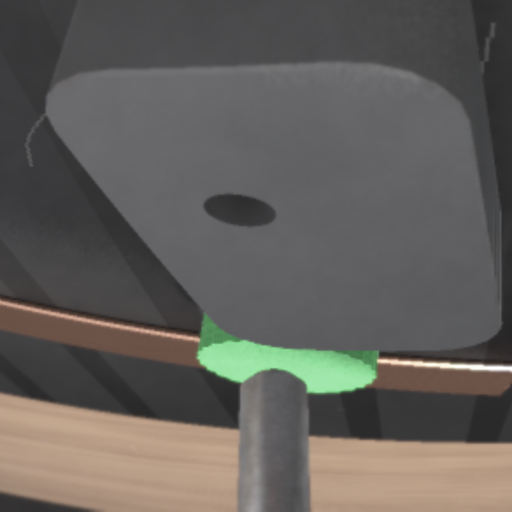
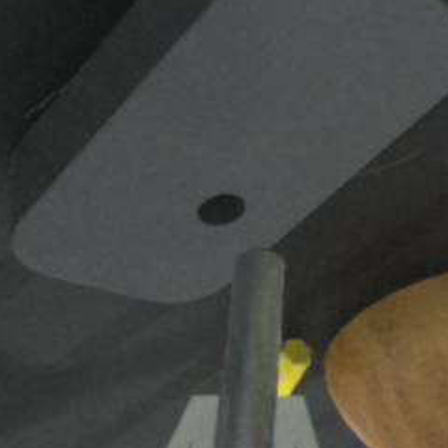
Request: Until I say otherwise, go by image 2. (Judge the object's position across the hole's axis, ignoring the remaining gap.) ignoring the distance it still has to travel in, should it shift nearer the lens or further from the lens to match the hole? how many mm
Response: further from the lens, 9.4 mm
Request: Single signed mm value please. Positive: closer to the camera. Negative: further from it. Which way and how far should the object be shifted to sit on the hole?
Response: -9.4
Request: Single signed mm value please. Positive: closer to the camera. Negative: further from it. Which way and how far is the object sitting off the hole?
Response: 9.4
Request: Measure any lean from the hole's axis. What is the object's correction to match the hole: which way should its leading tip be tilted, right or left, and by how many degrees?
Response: Left, 16 degrees
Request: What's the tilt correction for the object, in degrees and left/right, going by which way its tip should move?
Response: 16° left
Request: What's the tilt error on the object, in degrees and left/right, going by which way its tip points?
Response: 16° right
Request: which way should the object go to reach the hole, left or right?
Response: left
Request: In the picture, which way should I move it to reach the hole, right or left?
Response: left
